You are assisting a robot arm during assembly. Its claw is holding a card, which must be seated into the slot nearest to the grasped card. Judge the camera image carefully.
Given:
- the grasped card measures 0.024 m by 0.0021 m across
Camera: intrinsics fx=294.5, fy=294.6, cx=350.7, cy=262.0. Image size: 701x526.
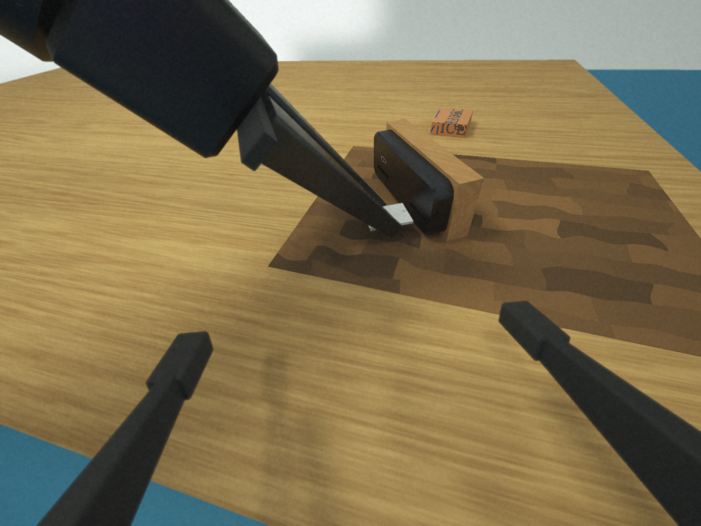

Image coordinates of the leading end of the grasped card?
[407, 212]
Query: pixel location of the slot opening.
[417, 212]
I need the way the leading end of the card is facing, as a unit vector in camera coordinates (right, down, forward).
[0.98, -0.19, 0.10]
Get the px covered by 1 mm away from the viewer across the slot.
0.6
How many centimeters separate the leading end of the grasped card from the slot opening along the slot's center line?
0.62 cm
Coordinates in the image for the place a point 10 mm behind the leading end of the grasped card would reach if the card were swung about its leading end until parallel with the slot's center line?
[395, 215]
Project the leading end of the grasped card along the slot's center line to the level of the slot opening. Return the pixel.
[415, 210]
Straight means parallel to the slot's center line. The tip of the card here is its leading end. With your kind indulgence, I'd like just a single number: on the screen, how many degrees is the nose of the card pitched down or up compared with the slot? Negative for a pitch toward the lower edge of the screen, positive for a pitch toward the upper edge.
-3°
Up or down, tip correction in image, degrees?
Up 3°
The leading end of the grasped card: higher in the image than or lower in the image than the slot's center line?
Higher
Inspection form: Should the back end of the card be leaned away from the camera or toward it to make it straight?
The back end should be leaned 5° toward the camera.
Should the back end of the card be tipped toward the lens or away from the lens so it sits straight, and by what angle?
Toward the lens, 5°
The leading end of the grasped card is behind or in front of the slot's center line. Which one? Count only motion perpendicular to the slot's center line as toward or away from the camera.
Behind
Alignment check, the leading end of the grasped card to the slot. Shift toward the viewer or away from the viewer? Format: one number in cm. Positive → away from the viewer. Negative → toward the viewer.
-0.38
